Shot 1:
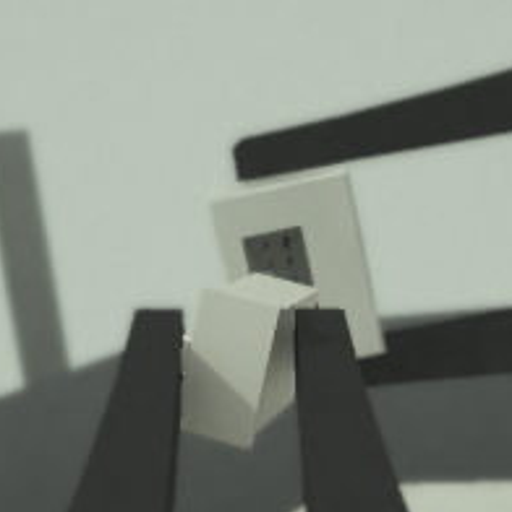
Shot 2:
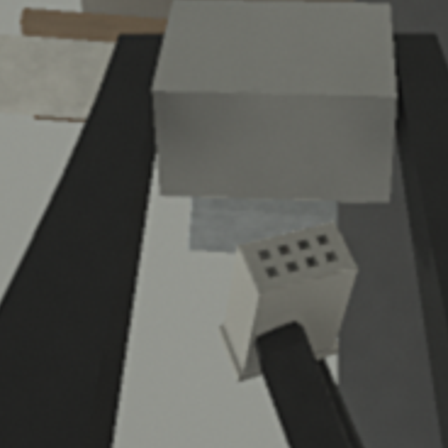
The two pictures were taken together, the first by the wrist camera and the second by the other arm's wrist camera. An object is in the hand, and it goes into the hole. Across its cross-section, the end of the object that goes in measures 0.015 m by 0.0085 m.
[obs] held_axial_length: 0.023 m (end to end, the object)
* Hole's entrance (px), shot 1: (282, 282)
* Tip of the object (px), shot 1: (275, 336)
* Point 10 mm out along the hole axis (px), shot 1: (282, 297)
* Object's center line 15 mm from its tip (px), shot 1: (244, 356)
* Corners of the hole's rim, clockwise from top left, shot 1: (241, 238), (301, 225), (322, 326), (264, 338)
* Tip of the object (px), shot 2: (298, 255)
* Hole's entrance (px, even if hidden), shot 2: (280, 140)
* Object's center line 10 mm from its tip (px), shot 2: (288, 295)
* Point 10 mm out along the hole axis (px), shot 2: (280, 200)
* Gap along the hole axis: 21.1 mm
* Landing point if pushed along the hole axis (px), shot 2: (299, 134)
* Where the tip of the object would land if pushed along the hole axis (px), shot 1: (276, 299)
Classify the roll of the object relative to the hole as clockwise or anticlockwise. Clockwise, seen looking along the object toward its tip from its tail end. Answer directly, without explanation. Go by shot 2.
Clockwise
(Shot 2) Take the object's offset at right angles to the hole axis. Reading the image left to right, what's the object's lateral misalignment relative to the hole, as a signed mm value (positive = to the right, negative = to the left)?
+2.4 mm
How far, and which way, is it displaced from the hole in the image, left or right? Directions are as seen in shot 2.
2.4 mm right
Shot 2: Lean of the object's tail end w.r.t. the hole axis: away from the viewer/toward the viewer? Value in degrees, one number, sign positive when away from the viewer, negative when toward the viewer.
+12
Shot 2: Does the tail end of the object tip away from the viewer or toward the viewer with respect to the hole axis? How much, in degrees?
Away, 12°
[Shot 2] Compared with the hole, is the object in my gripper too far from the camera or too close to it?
It's too far from the camera.
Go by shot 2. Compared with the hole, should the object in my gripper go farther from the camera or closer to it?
It should go closer to the camera.
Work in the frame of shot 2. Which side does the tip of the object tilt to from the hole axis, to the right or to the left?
Right
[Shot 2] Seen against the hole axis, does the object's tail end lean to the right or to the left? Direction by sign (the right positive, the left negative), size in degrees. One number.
-8
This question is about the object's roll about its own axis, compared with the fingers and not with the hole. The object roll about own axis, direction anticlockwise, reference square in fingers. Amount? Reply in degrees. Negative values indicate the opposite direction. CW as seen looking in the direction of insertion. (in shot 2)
-13
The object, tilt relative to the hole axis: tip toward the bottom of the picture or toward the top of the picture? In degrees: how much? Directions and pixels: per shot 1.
Down, 5°
